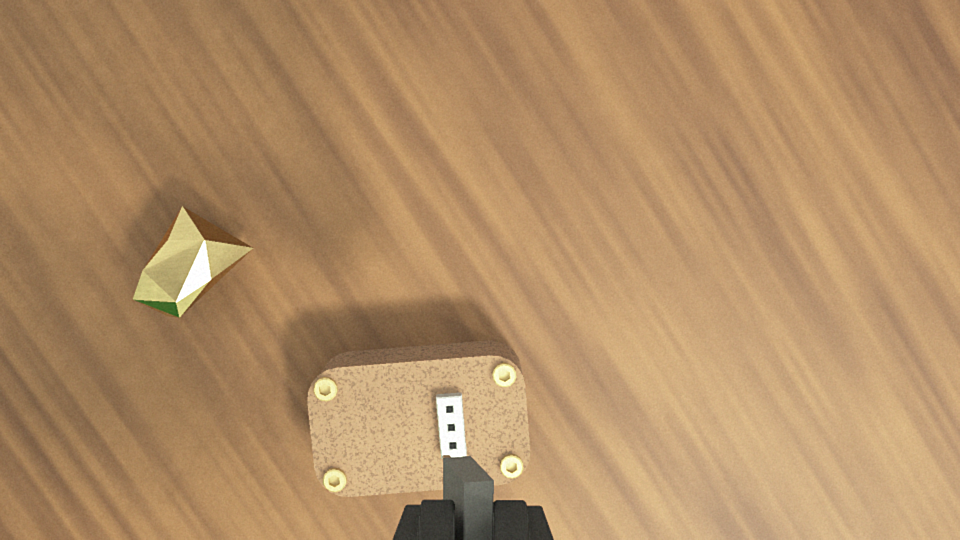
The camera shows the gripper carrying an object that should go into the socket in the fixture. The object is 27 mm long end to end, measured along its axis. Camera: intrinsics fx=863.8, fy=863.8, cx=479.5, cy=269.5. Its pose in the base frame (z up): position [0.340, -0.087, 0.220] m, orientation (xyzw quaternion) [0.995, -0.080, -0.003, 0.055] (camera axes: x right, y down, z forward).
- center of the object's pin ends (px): (445, 480)
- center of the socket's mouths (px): (451, 427)
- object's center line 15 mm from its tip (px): (463, 502)
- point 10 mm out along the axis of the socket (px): (449, 439)
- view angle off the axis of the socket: 17°
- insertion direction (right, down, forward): [0.00, -0.11, 0.99]
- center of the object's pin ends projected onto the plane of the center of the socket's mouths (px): (451, 428)
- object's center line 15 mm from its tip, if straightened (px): (443, 505)
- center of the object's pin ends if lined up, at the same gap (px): (445, 479)

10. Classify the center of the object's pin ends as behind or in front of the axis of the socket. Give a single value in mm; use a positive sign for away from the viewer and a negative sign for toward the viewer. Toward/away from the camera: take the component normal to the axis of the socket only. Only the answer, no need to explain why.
+0.1

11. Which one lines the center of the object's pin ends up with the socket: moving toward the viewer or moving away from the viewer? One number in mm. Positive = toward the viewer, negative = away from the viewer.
+0.1

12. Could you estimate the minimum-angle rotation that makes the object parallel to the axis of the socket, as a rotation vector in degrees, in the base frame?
[-1, -16, 0]

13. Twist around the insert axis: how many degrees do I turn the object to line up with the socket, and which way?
5°, counterclockwise

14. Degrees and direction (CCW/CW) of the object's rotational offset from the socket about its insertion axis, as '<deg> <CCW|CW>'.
5 CW

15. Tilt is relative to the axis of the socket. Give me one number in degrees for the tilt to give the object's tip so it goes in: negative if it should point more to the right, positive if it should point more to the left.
-16°

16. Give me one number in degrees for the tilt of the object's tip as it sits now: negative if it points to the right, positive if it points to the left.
+16°

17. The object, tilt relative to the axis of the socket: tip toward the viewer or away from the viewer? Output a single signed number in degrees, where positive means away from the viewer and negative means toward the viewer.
+3

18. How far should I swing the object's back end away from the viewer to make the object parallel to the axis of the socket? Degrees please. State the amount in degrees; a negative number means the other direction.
+3
